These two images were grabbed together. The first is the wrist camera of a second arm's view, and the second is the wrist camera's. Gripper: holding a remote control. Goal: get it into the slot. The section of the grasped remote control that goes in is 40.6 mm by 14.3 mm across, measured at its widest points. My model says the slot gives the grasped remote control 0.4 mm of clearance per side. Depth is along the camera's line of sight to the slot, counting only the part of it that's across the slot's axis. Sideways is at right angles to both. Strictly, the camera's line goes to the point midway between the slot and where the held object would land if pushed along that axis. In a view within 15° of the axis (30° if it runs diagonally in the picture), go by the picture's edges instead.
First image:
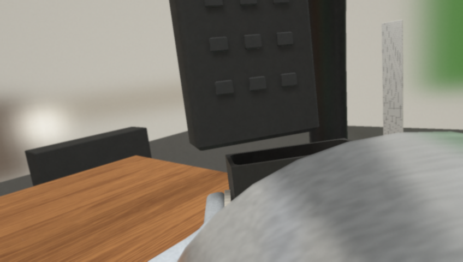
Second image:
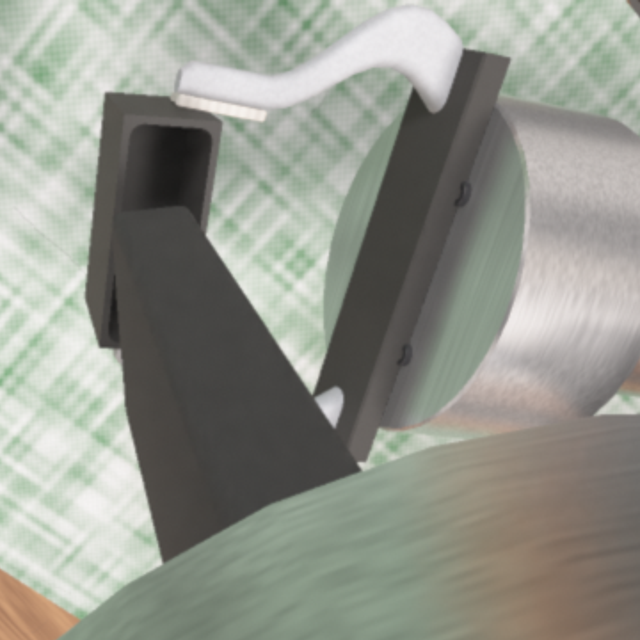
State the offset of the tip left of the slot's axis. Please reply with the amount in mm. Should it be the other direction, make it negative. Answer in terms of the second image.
6.8
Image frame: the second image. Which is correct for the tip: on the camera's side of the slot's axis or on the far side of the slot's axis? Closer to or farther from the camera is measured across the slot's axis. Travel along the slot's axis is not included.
Far side
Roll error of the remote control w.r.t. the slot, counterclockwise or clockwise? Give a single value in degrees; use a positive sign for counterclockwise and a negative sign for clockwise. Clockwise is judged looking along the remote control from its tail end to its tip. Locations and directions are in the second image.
10
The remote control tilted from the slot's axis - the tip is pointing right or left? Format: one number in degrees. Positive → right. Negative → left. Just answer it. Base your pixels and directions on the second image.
1
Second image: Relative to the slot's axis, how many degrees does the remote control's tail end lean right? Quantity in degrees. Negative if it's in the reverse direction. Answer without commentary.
-1
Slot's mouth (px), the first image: (293, 151)
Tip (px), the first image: (254, 138)
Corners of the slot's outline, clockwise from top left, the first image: (229, 155), (342, 139), (365, 146), (235, 165)
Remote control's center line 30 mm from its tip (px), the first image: (243, 43)
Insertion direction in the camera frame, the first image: [0.12, 0.98, 0.15]
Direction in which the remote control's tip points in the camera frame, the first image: [0.13, 0.98, 0.13]
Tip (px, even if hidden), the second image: (156, 315)
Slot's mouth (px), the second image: (158, 240)
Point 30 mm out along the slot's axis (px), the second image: (187, 289)
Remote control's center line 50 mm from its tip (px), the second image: (202, 433)
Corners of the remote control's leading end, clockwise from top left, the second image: (117, 217), (183, 210), (191, 404), (131, 410)
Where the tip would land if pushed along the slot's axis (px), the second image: (151, 304)
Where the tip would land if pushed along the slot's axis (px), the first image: (256, 156)
